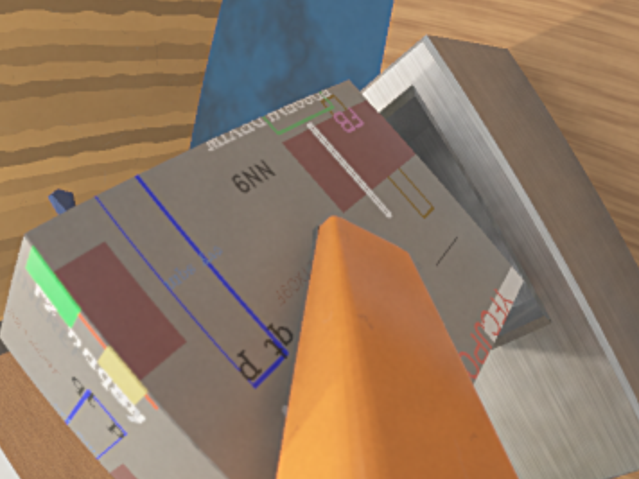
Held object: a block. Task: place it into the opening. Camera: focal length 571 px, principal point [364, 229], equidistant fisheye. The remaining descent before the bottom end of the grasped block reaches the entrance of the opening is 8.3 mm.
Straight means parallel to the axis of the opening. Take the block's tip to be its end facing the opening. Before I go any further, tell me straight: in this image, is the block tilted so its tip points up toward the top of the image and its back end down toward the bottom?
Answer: Yes
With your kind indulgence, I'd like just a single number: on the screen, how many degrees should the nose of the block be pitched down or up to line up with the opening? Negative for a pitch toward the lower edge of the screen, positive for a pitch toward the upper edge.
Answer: -13°
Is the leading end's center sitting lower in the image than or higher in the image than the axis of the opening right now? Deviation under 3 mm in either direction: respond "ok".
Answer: higher
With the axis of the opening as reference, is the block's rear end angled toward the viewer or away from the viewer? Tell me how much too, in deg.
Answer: toward, 1°
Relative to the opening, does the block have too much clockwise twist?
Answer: No.
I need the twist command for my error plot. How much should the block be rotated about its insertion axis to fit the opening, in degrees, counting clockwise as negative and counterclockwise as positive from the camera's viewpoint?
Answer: -5°
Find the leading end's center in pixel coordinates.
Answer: [391, 218]
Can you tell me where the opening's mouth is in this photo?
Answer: [423, 238]
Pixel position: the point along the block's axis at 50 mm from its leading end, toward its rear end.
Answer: [267, 337]
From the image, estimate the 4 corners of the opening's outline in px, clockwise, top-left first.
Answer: [321, 169], [411, 95], [541, 318], [432, 366]
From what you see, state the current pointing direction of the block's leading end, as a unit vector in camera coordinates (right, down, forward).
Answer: [0.45, -0.41, 0.79]
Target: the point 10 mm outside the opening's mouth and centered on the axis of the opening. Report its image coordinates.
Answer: [402, 247]
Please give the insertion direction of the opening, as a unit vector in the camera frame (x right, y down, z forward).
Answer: [0.57, -0.21, 0.79]
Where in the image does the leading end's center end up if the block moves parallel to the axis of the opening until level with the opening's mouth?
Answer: [409, 212]
